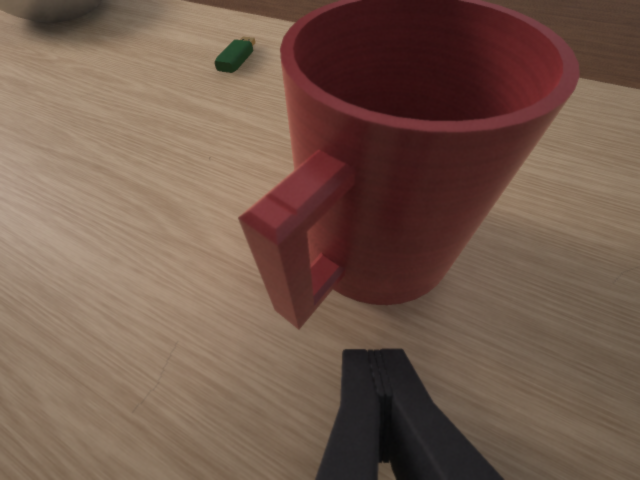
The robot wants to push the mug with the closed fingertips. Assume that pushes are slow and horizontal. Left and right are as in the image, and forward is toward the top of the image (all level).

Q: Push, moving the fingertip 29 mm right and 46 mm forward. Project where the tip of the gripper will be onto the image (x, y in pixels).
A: (430, 261)

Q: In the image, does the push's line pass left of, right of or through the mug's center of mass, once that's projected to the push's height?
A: Right of it

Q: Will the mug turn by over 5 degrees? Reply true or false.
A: true

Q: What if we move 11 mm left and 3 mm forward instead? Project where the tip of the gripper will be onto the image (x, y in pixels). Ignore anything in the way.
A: (340, 369)

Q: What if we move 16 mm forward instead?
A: (368, 331)
